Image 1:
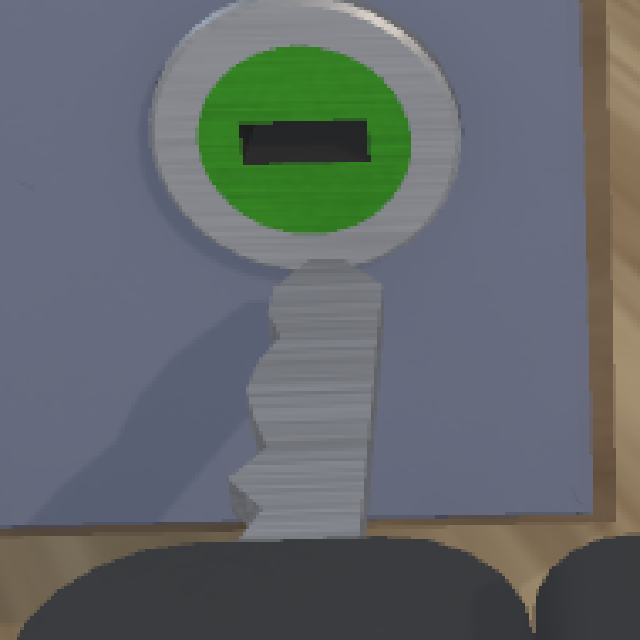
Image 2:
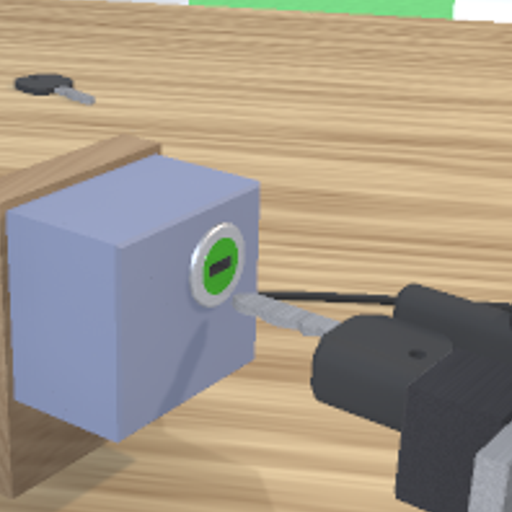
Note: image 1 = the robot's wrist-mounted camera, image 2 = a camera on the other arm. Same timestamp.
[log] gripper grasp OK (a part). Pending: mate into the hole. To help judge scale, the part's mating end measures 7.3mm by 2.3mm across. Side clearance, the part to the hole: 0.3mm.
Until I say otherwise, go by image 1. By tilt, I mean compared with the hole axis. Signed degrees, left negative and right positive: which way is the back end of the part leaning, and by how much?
+2°

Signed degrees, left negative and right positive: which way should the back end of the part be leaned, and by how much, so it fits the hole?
-2°

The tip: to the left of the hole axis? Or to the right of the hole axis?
right

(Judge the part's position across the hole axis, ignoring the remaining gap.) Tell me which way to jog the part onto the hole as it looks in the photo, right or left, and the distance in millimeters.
Left, 3.0 millimeters
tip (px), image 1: [326, 275]

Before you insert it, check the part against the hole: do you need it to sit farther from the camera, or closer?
Closer

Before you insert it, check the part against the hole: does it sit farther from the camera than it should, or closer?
Farther
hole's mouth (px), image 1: [304, 142]
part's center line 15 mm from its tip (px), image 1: [306, 425]
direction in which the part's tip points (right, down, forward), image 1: [-0.02, -0.45, 0.89]
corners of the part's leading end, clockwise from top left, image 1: [307, 260], [343, 258], [345, 289], [310, 291]
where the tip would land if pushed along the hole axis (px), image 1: [332, 246]
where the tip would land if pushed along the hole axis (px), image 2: [222, 295]
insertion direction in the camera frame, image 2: [-0.80, -0.25, 0.55]
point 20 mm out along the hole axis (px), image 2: [294, 289]
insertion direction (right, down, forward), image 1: [0.00, -0.43, 0.91]
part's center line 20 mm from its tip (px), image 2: [310, 325]

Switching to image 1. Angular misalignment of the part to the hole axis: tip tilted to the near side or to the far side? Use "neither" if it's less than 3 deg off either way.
neither

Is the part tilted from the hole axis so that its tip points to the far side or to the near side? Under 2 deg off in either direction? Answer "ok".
ok
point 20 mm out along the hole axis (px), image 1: [263, 320]
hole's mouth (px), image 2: [220, 266]
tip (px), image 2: [234, 299]
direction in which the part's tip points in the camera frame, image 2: [-0.81, -0.26, 0.52]

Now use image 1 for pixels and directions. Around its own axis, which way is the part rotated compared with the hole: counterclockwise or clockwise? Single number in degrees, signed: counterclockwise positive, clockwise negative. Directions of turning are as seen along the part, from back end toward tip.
0

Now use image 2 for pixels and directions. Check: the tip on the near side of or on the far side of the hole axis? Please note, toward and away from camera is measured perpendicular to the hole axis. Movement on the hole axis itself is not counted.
far side

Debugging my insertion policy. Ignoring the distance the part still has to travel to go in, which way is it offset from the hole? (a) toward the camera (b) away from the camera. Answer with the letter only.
b
